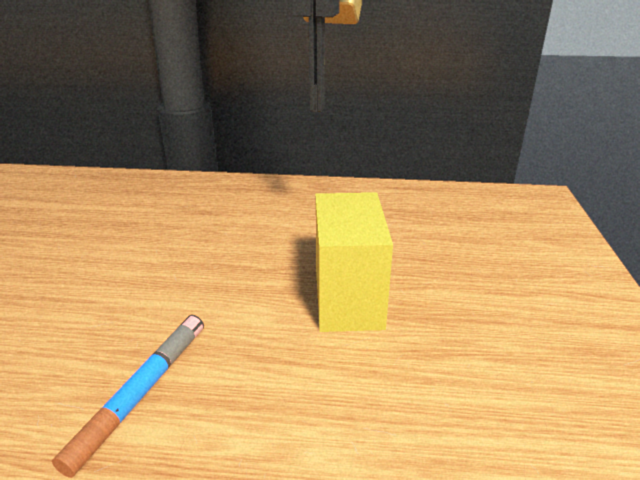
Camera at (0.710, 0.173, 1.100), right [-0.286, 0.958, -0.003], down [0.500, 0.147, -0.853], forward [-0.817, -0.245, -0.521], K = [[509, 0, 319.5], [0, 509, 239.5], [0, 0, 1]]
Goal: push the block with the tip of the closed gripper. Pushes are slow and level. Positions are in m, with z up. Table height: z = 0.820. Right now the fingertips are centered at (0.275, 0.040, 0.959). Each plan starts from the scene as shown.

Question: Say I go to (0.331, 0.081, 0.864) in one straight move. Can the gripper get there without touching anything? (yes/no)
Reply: no

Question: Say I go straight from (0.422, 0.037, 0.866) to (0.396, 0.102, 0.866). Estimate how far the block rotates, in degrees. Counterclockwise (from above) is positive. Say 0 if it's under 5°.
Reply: 25

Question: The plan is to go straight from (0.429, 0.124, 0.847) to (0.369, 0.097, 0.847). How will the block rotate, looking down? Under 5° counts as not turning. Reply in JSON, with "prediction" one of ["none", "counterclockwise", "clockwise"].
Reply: {"prediction": "none"}

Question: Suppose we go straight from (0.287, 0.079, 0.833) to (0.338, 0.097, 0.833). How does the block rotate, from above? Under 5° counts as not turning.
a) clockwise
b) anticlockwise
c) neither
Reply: a

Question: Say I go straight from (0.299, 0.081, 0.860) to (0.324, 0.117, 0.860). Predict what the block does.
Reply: It slides, and turns clockwise by about 25° (seen from above).

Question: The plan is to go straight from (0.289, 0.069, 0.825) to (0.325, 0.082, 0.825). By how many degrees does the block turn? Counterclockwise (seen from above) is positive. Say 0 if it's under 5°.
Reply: 0

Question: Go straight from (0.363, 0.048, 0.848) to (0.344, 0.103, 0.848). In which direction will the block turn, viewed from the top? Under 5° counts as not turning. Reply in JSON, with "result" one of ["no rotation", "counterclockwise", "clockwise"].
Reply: {"result": "clockwise"}

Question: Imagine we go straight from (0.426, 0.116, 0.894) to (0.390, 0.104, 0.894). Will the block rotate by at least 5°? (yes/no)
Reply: no

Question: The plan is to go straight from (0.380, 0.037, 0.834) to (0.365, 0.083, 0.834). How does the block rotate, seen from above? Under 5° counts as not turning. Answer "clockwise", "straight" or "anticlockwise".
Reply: straight
